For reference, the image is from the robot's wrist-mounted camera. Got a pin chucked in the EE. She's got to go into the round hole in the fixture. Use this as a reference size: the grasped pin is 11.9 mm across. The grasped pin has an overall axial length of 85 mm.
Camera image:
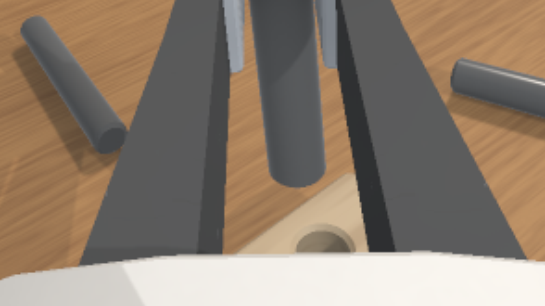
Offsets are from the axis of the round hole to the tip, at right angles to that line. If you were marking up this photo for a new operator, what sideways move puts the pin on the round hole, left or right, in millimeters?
Right, 4.4 mm
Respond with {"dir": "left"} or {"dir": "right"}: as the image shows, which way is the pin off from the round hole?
{"dir": "left"}
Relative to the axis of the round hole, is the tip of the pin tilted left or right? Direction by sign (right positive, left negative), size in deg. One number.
1
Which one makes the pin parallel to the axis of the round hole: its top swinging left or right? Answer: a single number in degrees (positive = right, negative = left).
1
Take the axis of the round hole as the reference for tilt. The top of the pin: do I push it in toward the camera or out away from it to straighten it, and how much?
In toward the camera, 3 degrees
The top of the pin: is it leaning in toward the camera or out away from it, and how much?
Out away from the camera, 3 degrees
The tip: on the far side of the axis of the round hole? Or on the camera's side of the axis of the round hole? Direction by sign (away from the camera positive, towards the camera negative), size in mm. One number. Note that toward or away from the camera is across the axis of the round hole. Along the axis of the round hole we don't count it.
-0.6
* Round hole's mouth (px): [322, 249]
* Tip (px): [297, 171]
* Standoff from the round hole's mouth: 24.2 mm
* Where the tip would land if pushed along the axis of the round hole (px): [303, 252]
